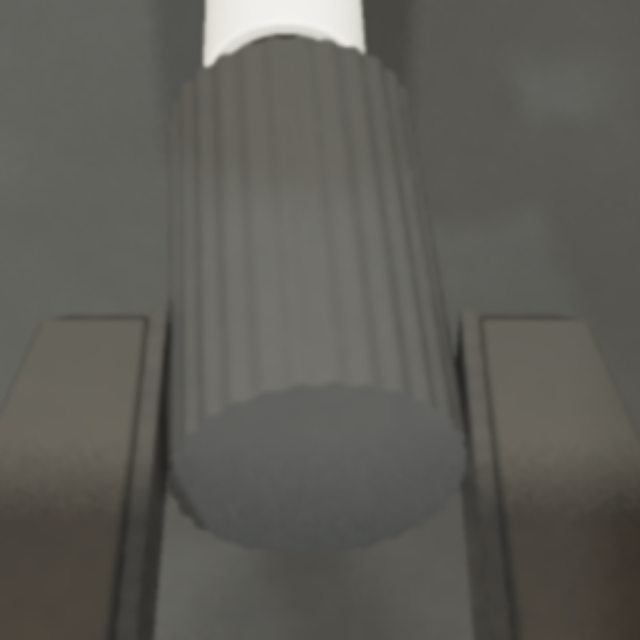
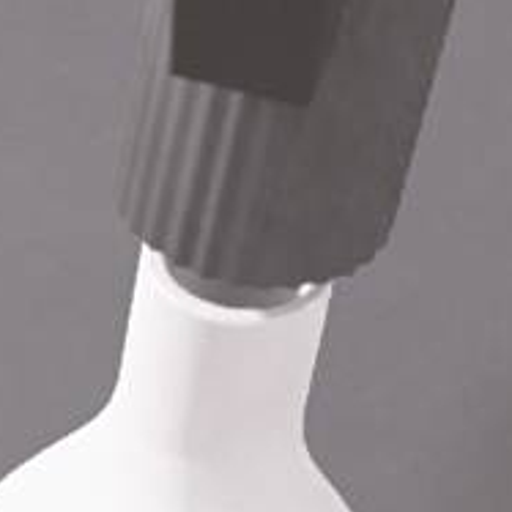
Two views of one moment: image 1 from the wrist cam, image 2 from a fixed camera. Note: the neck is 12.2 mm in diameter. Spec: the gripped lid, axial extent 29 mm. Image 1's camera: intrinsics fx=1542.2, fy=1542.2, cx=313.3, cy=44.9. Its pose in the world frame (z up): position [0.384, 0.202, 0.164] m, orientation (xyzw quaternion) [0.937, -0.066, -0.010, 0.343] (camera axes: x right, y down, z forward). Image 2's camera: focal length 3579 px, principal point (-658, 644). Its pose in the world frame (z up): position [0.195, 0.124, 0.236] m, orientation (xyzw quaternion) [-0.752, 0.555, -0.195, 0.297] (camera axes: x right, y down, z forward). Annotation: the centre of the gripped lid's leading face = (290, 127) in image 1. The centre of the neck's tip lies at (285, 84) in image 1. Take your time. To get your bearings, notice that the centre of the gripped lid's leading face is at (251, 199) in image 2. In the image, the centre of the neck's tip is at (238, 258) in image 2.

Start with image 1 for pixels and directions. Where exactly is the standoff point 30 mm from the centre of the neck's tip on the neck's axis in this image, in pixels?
(290, 417)
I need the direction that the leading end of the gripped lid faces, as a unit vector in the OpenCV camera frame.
[-0.07, -0.66, 0.75]
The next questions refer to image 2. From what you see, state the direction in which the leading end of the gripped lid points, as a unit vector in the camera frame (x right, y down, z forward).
[0.00, 0.69, 0.73]
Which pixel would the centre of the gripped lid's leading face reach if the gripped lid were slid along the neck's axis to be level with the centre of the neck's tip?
(240, 254)
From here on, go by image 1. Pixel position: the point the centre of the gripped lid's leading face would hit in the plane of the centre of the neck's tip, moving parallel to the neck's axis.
(289, 84)
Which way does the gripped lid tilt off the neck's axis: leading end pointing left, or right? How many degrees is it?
2° left
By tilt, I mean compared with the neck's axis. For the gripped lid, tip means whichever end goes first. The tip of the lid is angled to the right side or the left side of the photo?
It is angled to the left side.
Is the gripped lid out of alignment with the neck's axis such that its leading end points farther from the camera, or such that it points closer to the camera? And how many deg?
1° closer
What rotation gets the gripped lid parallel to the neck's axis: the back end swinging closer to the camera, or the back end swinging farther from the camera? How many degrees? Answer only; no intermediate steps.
1° closer
